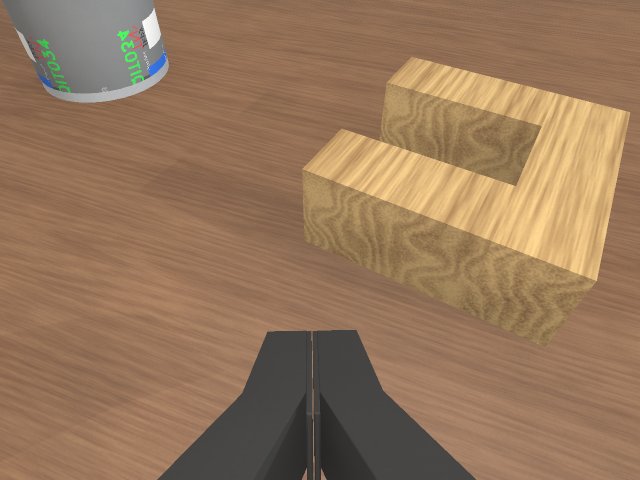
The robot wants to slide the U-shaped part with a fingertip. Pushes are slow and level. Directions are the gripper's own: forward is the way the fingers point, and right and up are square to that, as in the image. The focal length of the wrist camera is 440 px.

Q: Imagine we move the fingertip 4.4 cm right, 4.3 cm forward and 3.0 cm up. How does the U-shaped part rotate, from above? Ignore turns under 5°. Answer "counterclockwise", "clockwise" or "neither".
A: neither
